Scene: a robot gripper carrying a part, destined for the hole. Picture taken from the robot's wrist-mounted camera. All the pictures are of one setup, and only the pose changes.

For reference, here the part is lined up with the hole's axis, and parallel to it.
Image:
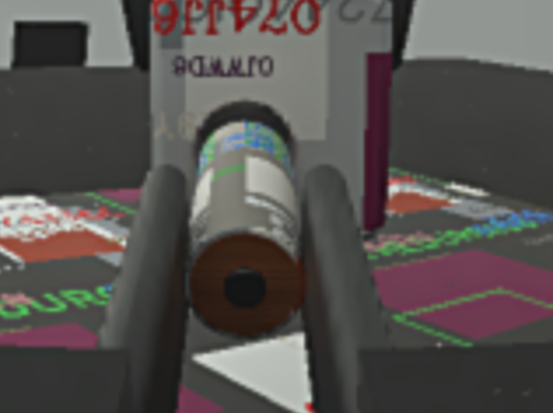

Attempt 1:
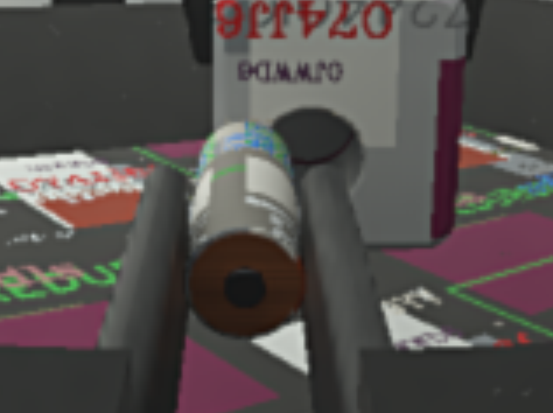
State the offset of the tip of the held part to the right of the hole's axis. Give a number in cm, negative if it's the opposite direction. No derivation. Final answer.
-1.05
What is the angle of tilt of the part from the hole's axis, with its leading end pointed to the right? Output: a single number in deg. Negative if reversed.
-2
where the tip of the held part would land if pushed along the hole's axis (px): (245, 163)
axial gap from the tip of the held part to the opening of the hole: 0.07 cm

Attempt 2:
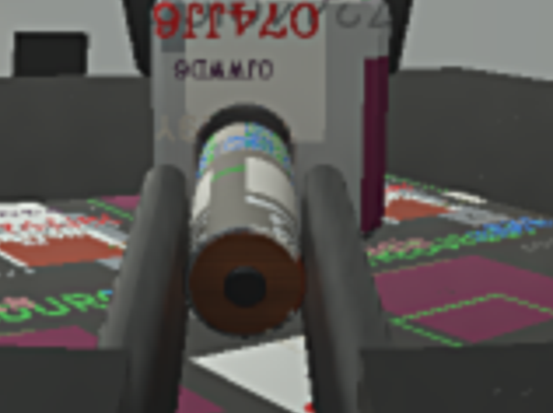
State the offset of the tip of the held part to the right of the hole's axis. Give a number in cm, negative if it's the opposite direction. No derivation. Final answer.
0.00
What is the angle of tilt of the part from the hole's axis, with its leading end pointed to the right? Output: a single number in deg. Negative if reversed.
0
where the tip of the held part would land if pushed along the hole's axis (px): (245, 149)
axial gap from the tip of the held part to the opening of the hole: 1.03 cm

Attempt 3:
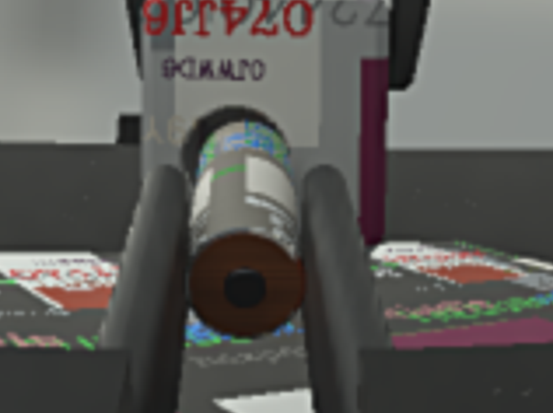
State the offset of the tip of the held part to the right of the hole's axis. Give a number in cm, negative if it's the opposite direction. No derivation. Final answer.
0.17
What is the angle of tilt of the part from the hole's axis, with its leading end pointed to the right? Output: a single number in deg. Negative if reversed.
-6
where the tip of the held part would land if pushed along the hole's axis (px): (245, 163)
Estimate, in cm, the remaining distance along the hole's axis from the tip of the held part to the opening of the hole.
Hard to tell from nearly end-on: probably 0.00 to 1.50 cm. A side view would settle it.

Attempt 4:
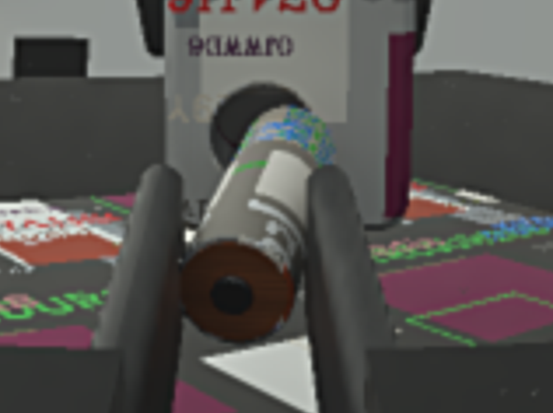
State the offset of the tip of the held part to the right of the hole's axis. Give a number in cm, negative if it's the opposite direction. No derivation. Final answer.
0.43
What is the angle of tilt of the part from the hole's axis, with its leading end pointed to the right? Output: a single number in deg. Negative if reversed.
10
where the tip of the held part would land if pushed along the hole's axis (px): (289, 147)
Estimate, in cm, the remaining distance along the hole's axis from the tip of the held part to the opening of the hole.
Hard to tell from nearly end-on: probably 0.00 to 1.60 cm. A side view would settle it.

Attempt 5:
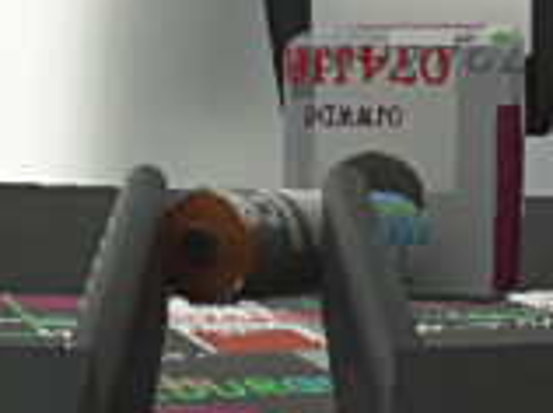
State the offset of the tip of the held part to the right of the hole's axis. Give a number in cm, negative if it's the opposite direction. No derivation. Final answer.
0.35
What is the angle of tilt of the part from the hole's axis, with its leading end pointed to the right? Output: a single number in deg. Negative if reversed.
19
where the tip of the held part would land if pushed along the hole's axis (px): (394, 228)
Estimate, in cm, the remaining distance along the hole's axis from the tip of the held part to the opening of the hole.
Hard to tell from nearly end-on: probably 0.40 to 2.30 cm. A side view would settle it.
